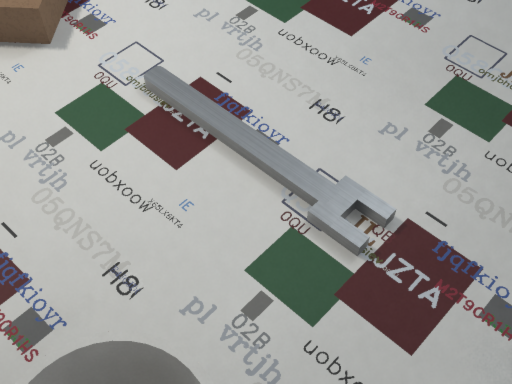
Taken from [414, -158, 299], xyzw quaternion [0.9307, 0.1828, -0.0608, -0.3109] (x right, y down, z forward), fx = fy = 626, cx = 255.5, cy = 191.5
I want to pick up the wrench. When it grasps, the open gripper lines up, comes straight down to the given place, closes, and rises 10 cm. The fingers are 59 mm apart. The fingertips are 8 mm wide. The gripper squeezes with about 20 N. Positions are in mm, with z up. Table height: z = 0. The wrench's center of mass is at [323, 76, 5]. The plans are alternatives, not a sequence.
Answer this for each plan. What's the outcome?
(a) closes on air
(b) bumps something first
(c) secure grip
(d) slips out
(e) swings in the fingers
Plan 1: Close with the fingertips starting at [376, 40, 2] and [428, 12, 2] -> b
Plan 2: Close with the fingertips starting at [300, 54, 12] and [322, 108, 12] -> a
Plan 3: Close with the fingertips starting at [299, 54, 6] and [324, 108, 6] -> c
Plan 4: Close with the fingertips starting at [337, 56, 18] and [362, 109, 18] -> a
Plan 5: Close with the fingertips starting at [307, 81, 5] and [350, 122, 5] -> b
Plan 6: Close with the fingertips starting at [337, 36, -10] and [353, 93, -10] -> b
